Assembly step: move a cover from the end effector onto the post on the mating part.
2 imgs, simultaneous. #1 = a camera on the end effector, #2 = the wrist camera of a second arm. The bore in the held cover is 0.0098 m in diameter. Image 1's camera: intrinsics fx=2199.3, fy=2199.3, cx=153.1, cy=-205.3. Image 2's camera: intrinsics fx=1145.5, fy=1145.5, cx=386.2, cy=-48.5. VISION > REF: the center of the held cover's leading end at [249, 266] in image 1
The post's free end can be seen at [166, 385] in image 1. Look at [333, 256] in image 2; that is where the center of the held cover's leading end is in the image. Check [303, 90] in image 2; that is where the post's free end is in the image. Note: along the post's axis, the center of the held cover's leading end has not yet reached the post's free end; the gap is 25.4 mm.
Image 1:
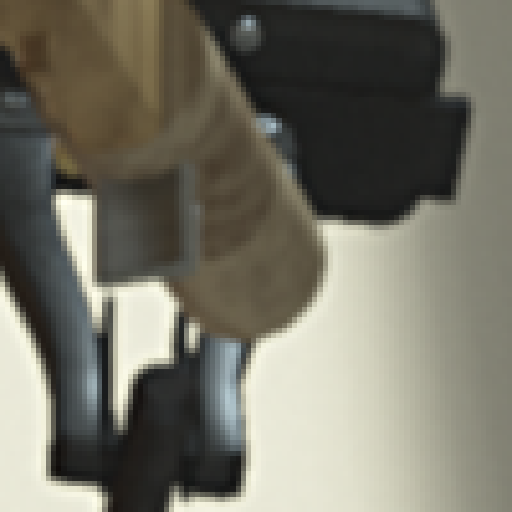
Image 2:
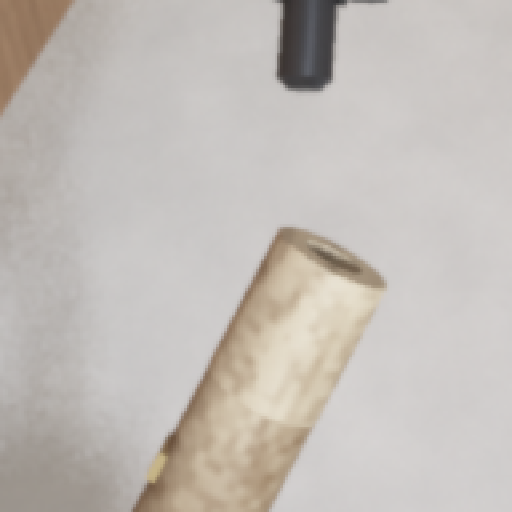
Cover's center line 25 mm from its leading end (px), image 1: [189, 175]
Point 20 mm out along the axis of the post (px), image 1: [188, 292]
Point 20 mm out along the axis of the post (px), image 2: [294, 218]
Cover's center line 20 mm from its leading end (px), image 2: [272, 373]
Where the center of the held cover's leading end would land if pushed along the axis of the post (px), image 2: [344, 92]
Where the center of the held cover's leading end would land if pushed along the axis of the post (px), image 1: [217, 384]
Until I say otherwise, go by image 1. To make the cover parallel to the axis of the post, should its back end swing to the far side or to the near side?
Far side
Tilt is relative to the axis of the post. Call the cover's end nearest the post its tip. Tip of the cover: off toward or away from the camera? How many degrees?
Away, 17°
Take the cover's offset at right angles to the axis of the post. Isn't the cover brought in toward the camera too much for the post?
No
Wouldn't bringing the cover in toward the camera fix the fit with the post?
Yes
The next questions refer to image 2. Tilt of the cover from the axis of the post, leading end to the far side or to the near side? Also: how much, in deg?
13 degrees to the near side
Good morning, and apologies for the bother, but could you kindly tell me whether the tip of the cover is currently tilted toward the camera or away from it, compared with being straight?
Toward
